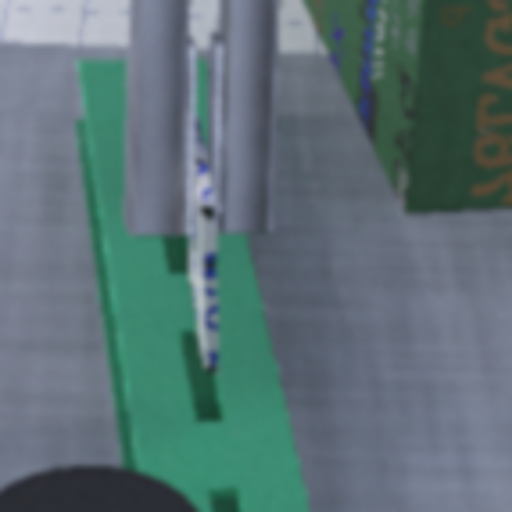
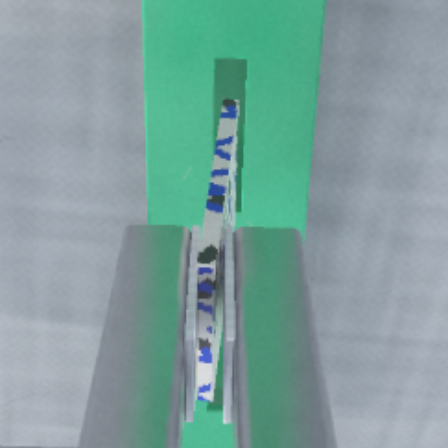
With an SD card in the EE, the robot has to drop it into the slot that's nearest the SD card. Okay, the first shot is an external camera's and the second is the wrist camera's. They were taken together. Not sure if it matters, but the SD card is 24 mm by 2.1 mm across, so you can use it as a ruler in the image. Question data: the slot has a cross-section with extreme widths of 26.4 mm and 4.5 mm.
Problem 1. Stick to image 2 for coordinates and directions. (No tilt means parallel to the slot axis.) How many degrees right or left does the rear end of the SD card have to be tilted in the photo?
5.1° right.
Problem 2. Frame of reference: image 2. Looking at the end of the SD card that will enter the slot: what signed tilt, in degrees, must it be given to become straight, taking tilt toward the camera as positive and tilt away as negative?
-5.0°
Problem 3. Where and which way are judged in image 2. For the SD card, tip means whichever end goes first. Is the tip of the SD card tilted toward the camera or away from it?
toward
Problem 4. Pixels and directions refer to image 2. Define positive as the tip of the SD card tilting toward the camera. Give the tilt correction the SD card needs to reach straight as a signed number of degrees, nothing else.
-5.0
